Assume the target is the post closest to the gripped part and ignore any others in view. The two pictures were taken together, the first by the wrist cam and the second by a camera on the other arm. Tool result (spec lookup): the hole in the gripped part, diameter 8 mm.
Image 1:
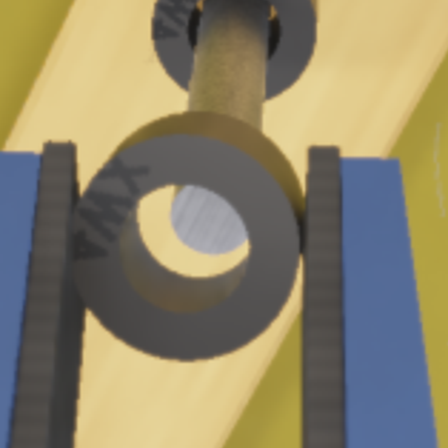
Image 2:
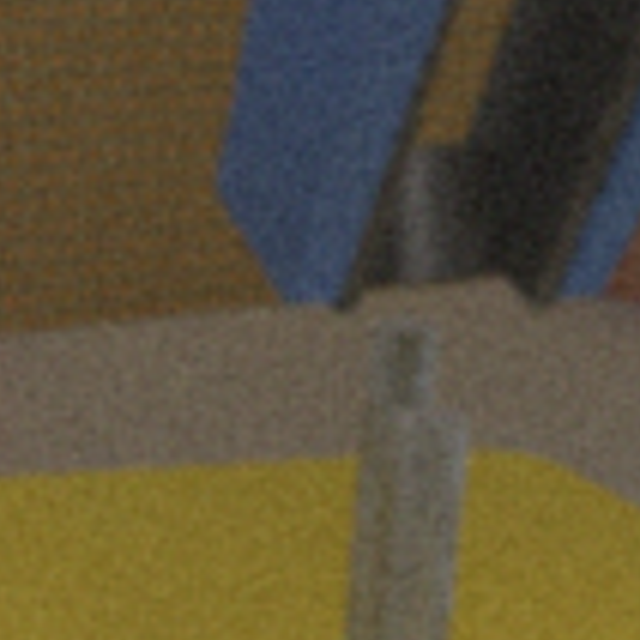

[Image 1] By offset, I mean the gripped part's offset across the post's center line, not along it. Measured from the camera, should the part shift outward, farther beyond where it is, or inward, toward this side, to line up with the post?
Outward
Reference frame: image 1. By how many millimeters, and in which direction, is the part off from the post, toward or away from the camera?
4.4 mm toward the camera
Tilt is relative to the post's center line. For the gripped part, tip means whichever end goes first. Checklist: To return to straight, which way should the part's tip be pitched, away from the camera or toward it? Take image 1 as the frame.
The tip should be pitched 14° toward the camera.
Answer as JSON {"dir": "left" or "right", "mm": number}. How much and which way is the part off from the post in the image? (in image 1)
{"dir": "left", "mm": 0.9}
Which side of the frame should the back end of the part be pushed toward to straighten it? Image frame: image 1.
Right
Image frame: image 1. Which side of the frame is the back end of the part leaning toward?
Left
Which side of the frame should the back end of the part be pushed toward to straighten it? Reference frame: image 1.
Right
